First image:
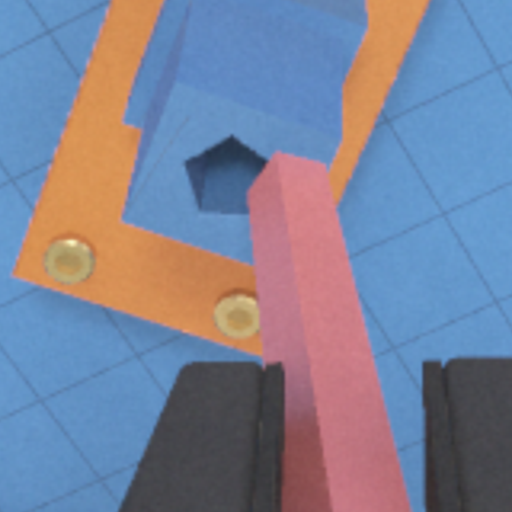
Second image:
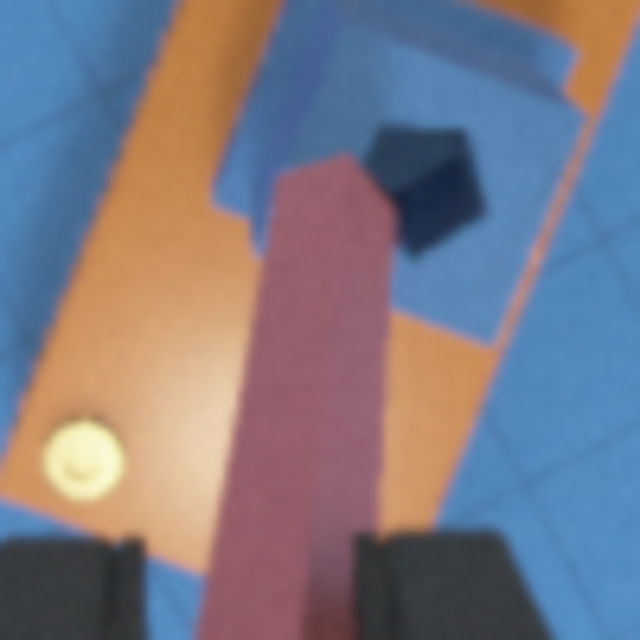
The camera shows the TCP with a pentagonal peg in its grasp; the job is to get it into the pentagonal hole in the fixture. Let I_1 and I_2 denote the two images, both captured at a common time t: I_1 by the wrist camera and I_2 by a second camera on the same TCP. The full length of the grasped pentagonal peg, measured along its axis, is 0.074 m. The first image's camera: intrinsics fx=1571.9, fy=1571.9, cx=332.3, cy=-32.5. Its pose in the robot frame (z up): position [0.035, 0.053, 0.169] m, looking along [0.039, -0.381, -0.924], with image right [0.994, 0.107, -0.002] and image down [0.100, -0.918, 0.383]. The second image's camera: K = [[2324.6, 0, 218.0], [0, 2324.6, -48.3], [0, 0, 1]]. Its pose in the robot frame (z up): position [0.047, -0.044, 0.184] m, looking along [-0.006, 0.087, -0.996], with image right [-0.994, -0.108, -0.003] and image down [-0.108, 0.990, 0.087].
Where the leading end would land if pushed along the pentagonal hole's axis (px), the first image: (291, 172)
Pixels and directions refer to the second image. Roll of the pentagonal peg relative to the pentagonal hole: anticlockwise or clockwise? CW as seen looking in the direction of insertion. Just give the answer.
Anticlockwise
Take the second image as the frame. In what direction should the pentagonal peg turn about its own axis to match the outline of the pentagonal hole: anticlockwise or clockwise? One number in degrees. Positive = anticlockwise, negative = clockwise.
-23
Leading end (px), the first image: (290, 189)
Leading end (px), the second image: (330, 210)
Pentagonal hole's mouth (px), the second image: (419, 186)
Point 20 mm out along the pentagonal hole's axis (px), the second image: (452, 260)
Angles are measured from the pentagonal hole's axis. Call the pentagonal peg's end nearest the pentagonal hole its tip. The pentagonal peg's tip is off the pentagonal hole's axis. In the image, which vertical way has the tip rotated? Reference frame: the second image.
Up
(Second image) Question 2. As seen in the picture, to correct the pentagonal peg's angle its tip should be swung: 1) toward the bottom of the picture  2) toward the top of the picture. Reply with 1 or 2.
1
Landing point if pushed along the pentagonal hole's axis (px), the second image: (327, 200)
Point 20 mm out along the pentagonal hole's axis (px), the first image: (214, 312)
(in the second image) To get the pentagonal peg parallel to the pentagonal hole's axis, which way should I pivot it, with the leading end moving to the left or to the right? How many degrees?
Left, 5 degrees
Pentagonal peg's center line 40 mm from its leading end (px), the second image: (287, 573)
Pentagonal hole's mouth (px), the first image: (230, 181)
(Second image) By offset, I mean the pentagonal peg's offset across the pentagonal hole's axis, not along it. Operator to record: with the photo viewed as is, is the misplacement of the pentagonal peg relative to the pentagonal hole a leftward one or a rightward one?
Leftward
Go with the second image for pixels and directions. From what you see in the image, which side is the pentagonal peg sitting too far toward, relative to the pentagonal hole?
The left
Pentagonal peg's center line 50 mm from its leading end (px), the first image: (342, 489)
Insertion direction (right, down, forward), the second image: [0.00, -0.09, 1.00]
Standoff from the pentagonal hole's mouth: 3.0 mm
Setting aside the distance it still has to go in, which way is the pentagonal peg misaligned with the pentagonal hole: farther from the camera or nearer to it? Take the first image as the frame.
Nearer
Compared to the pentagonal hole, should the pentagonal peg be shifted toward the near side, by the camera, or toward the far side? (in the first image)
Toward the far side, 1.4 mm.
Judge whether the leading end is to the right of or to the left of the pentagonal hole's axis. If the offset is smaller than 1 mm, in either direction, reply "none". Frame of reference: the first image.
Right
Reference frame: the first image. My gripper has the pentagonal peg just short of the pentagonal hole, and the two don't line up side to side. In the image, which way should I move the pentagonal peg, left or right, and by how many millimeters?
Left, 5.4 mm
